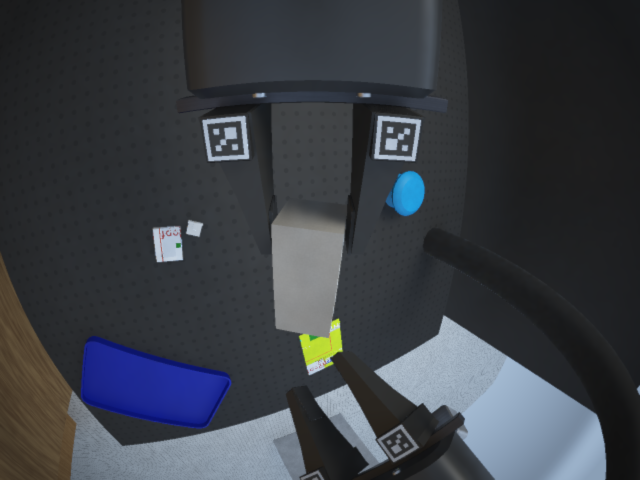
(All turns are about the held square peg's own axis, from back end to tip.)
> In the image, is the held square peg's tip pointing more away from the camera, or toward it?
Away
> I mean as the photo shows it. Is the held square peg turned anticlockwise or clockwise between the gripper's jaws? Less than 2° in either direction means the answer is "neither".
Clockwise
